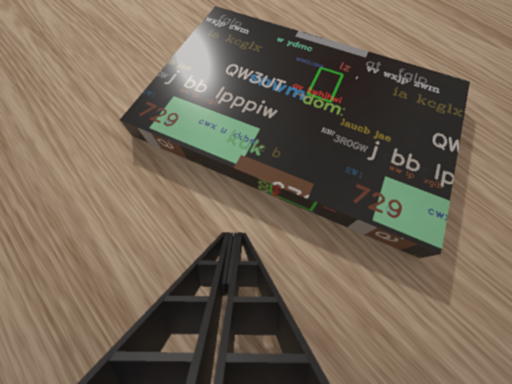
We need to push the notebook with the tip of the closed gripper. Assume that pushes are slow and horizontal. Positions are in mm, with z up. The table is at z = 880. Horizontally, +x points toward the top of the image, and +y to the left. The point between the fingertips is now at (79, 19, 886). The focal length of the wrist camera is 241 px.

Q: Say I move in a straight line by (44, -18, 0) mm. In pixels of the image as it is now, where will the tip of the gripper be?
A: (273, 150)

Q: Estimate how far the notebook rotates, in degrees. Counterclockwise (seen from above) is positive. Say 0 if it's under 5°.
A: 0
